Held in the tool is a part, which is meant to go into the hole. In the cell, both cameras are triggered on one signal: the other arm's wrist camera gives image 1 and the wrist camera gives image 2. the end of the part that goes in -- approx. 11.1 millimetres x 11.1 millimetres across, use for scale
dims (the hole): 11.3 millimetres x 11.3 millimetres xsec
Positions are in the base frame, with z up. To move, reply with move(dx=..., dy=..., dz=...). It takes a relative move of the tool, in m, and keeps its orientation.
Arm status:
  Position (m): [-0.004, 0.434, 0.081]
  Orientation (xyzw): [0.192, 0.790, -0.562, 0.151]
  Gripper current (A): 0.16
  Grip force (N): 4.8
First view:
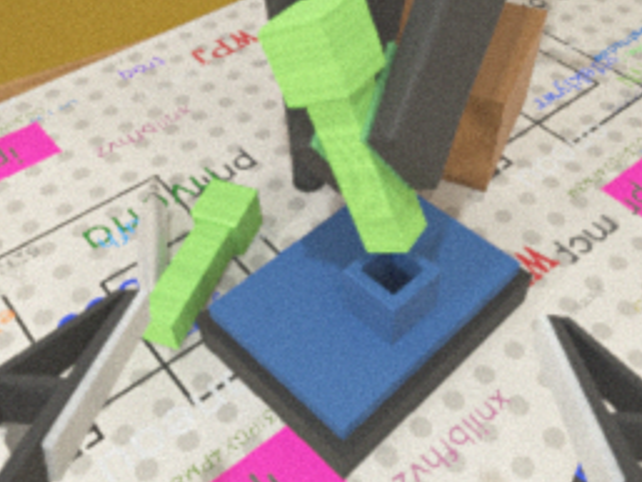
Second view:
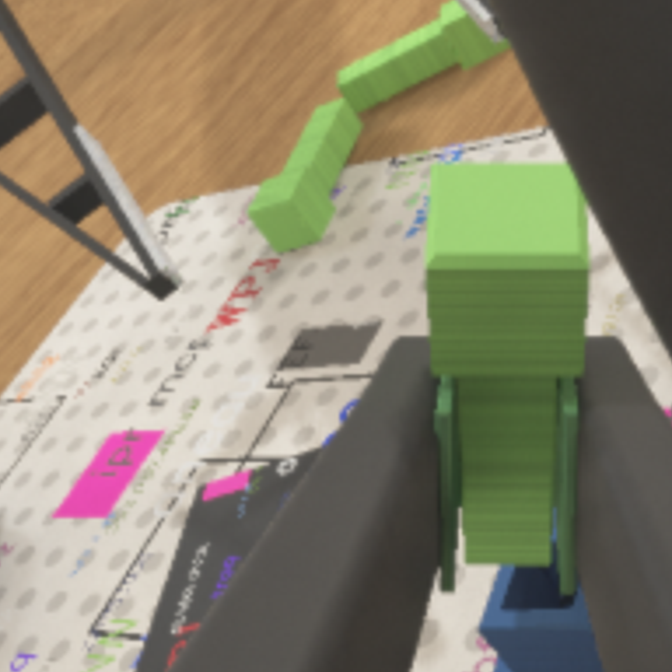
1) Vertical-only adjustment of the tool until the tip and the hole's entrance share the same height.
move(dx=0.000, dy=0.000, dz=-0.011)
